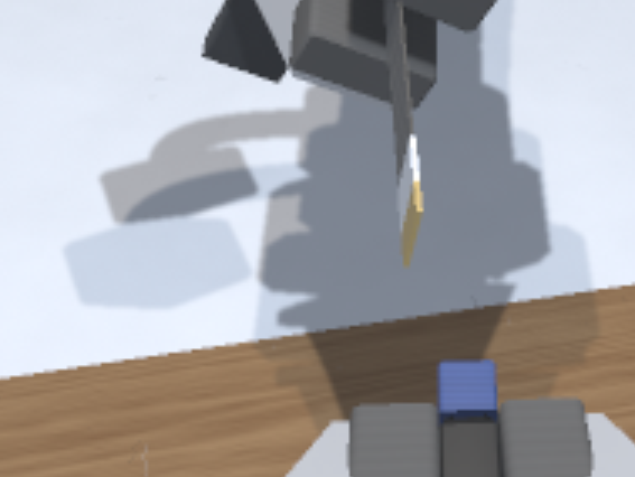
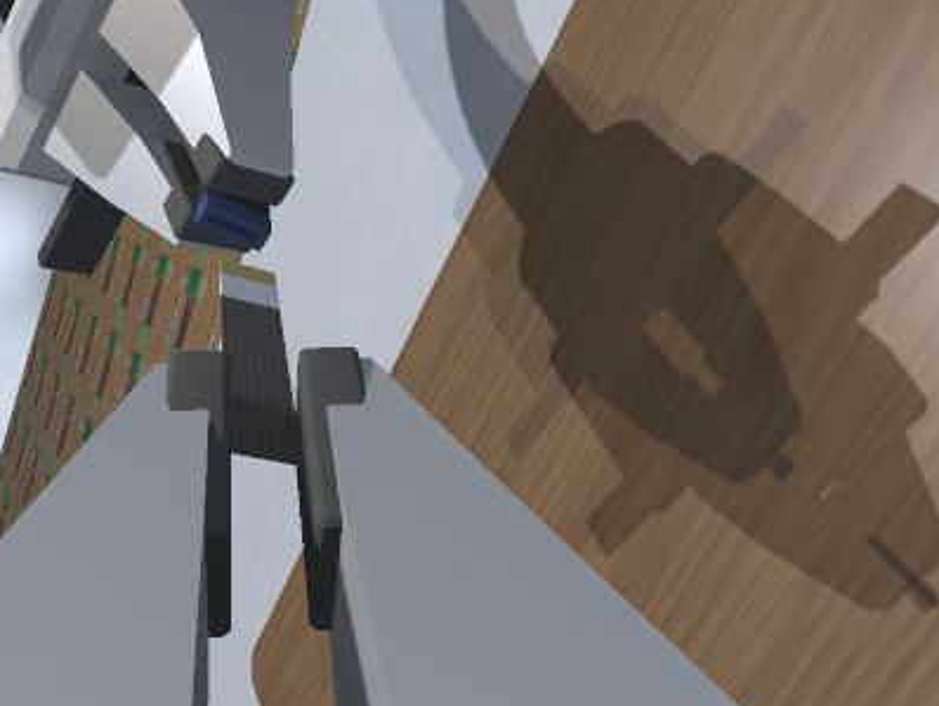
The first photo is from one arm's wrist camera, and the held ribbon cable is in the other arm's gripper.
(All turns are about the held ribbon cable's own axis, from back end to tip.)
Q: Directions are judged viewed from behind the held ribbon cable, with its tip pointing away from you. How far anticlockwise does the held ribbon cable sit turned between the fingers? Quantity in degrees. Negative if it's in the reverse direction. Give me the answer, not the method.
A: -19

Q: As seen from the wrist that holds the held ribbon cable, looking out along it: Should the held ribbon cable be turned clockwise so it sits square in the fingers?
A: no

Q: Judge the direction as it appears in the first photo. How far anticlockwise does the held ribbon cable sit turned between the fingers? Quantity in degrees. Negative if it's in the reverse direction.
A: +19

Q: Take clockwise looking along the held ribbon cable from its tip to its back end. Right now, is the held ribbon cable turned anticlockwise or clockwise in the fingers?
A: anticlockwise
